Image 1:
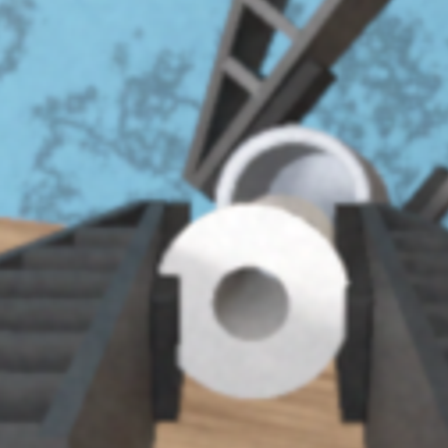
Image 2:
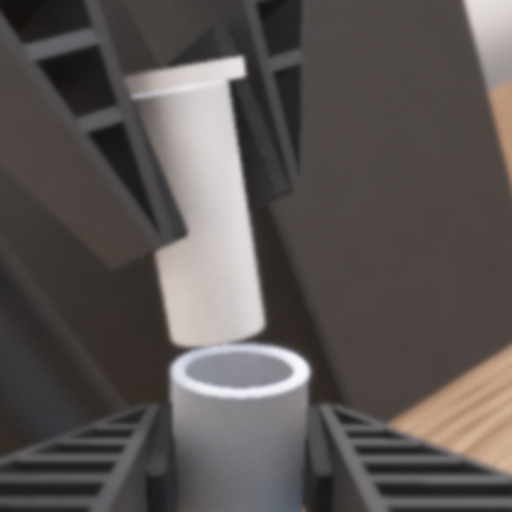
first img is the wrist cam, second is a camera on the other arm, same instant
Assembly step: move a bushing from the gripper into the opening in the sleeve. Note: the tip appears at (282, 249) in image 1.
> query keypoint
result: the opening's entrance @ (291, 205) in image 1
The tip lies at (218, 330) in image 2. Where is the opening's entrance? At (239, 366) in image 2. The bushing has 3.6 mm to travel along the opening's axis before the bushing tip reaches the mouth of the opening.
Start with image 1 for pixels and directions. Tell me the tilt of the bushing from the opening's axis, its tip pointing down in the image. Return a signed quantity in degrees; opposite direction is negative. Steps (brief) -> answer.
Tip at (282, 249)
30 mm back along its center line: (253, 298)
If it were straight, that would be at (220, 252)
The difference has a component of 45.3 px down in the image
At about 11.42 px/mm, that's 45.3 / 11.42 = 4.0 mm
Its tail end leans asin(4.0 / 30) = 8° that way, so its tip points up in the image
Final answer: -8
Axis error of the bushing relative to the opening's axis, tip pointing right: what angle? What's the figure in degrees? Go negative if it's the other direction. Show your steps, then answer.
Tip at (282, 249)
30 mm back along its center line: (253, 298)
If it were straight, that would be at (220, 252)
The difference has a component of 32.1 px right
At about 11.16 px/mm, that's 32.1 / 11.16 = 2.9 mm
Its tail end leans asin(2.9 / 30) = 6° that way, so its tip points left
Final answer: -6
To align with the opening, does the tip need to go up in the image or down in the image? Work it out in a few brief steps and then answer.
Tip at (282, 249), opening at (291, 205)
Gap along the axis ≈ 3.6 mm
Pushed straight in, it lands at (287, 249)
Its miss has a component of 44.3 px down in the image
Scale that way ≈ 8.76 px/mm
Offset = 44.3 / 8.76 = 5.1 mm
Final answer: up
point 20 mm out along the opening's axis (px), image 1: (257, 199)
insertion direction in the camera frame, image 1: [0.21, -0.01, 0.98]
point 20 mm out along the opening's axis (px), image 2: (240, 212)
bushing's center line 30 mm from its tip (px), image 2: (176, 91)
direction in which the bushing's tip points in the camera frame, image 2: [0.15, 0.90, 0.40]
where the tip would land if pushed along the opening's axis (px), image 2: (218, 355)
